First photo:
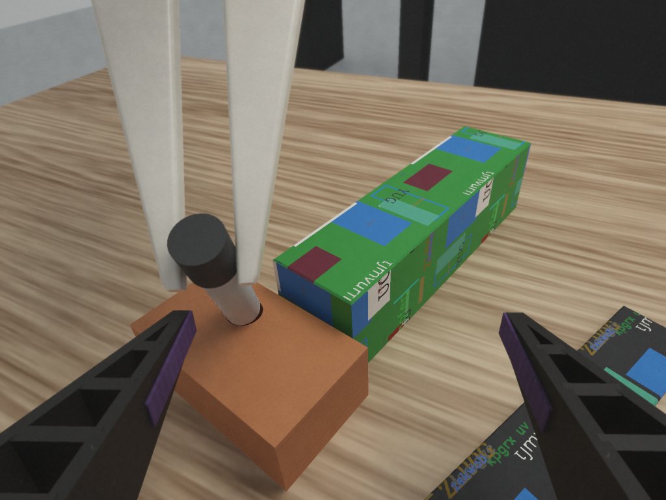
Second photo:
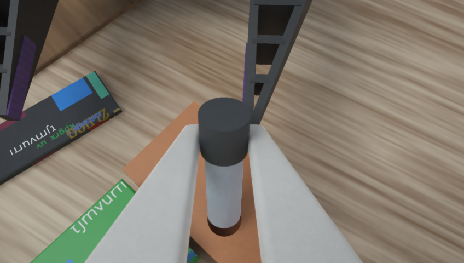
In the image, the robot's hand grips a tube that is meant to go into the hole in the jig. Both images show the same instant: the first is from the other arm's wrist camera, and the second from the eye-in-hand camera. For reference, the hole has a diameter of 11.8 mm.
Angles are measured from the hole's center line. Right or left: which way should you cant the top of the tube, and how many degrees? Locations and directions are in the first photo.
Right, 8 degrees
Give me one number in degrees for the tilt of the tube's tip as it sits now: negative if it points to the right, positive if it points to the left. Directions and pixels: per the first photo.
-8°
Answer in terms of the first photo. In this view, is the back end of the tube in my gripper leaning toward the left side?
Yes
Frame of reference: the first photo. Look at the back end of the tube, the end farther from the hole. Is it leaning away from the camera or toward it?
Toward it
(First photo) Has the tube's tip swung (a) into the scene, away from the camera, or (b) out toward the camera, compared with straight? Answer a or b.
a
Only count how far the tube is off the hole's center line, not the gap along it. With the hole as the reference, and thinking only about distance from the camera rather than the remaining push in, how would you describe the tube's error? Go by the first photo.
Closer to the camera than the target
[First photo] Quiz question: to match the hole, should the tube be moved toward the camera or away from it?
Away from it
